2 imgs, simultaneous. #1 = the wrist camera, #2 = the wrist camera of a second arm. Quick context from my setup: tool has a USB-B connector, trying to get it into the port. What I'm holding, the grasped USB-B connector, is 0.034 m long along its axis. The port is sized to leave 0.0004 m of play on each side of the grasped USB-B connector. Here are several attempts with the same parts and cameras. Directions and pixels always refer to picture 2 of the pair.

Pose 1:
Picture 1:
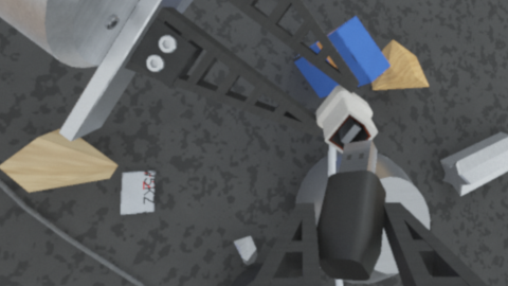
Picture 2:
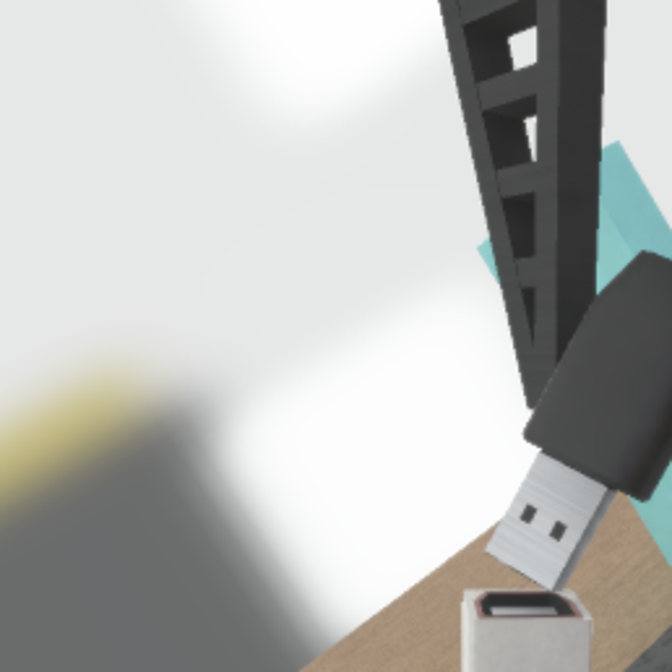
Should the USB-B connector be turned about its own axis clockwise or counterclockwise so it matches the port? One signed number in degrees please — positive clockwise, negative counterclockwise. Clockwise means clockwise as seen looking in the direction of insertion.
-29
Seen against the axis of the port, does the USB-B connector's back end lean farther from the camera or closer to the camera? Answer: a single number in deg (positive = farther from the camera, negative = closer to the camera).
6
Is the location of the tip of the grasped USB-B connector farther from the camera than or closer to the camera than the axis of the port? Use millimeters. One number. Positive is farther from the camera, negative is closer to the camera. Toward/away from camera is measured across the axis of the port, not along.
4.6
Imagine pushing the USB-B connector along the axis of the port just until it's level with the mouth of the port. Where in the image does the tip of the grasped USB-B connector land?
(526, 591)

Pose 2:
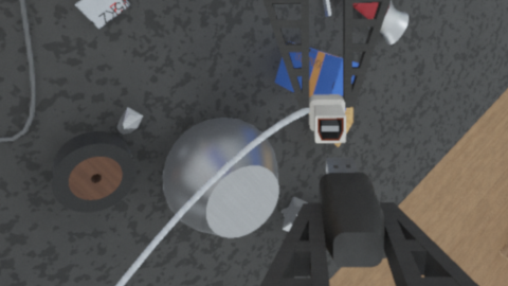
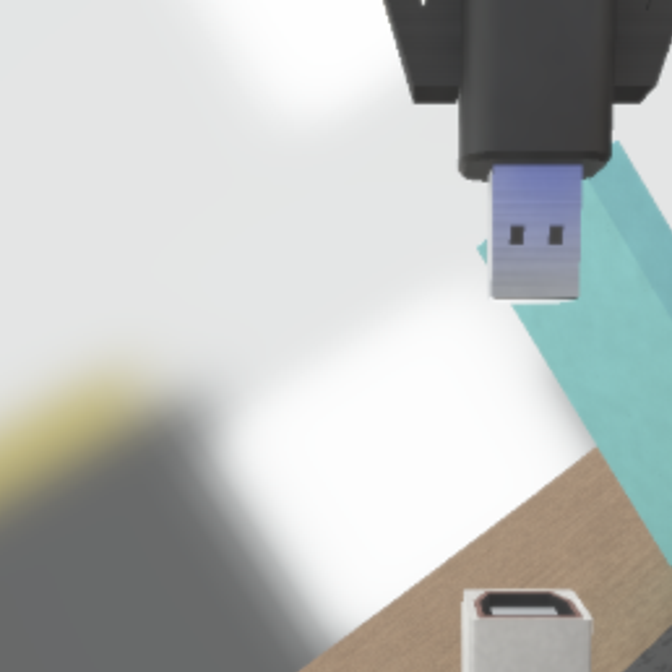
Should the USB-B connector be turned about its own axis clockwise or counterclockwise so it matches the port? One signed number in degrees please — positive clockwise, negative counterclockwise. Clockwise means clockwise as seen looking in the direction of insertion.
0
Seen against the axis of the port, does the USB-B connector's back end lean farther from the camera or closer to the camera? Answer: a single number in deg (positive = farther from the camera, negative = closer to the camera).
0
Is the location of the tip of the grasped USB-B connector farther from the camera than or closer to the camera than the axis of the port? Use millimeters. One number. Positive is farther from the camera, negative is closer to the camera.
0.0
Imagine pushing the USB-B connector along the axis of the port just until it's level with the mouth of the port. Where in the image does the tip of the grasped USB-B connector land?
(524, 604)

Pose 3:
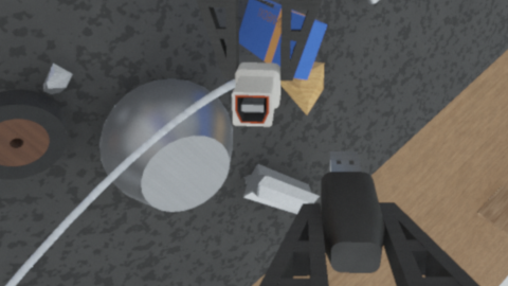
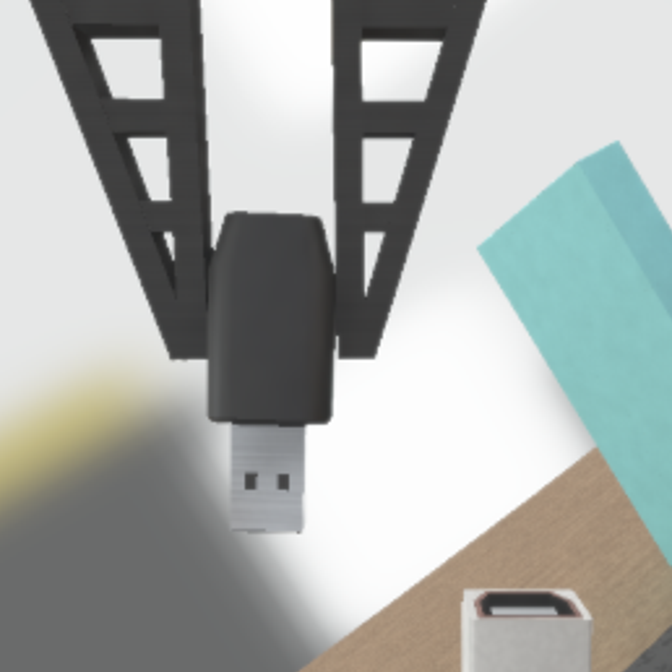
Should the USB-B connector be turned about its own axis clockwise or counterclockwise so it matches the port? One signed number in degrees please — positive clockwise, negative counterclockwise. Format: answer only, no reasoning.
3
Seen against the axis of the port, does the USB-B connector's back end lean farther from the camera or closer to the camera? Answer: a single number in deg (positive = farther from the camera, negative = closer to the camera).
0
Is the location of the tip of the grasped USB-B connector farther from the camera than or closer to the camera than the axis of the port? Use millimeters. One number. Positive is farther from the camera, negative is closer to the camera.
14.0
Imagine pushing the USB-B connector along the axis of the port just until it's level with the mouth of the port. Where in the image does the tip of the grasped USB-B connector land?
(270, 570)

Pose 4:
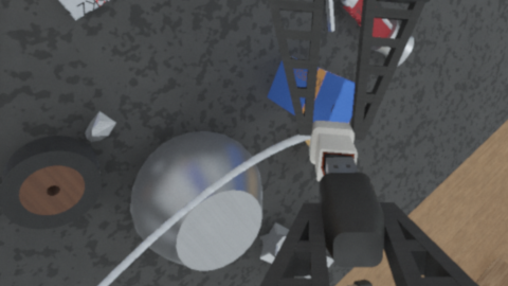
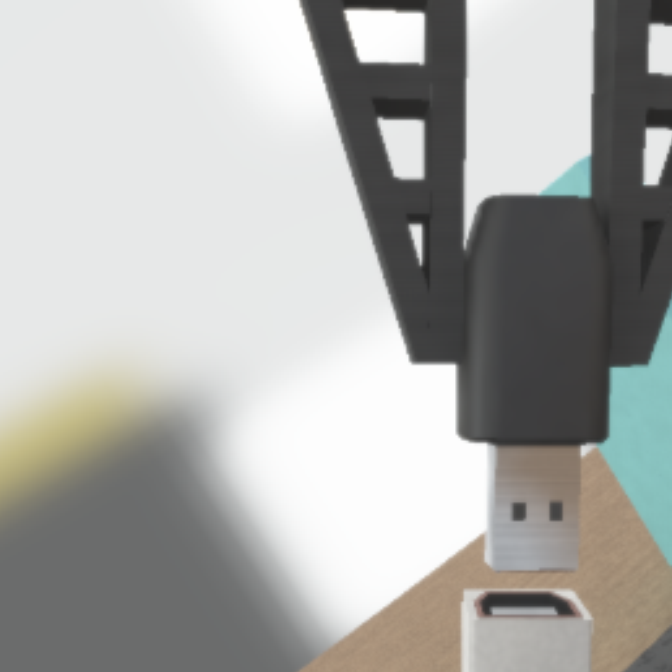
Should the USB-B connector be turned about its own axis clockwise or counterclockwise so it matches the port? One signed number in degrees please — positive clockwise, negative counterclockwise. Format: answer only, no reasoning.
6
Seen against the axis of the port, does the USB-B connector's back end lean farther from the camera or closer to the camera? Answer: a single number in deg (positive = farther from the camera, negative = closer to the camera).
2
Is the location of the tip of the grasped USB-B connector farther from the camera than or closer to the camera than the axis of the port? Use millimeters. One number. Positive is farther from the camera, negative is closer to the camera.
-1.6
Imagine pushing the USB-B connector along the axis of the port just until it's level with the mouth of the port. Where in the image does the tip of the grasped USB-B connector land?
(526, 608)
